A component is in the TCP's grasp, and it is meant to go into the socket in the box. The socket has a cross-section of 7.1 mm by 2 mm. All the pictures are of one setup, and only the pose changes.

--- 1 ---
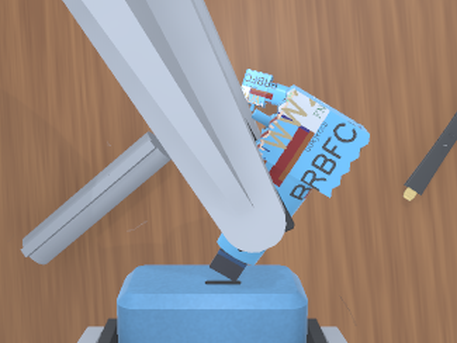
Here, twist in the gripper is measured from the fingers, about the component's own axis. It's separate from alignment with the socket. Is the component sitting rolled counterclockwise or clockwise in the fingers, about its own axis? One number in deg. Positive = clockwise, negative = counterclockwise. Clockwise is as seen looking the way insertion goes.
0

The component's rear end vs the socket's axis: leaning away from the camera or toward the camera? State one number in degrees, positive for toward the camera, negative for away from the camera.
8
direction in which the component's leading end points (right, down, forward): [-0.49, 0.82, 0.30]

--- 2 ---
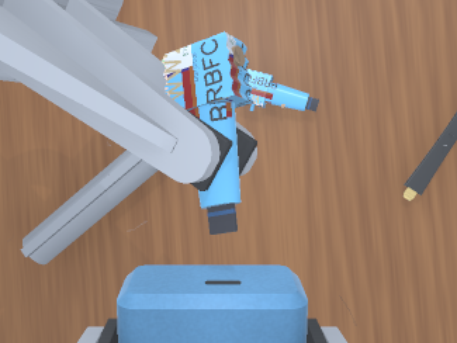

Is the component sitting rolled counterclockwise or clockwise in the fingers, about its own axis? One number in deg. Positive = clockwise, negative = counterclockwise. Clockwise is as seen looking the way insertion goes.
3

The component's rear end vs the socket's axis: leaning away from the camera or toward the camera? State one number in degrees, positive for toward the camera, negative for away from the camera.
-21
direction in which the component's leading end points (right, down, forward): [0.11, 0.98, -0.17]

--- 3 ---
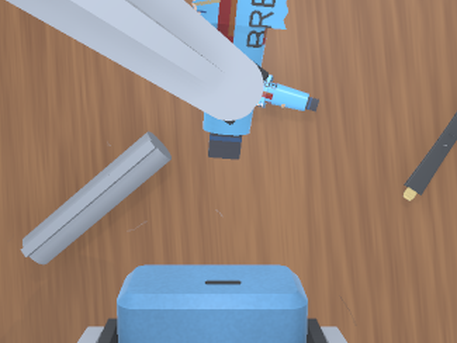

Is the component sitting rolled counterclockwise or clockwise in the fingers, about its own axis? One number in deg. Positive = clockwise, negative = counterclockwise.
9

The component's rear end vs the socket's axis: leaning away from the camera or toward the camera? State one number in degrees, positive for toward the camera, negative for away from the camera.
10
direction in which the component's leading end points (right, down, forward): [-0.09, 0.93, 0.37]
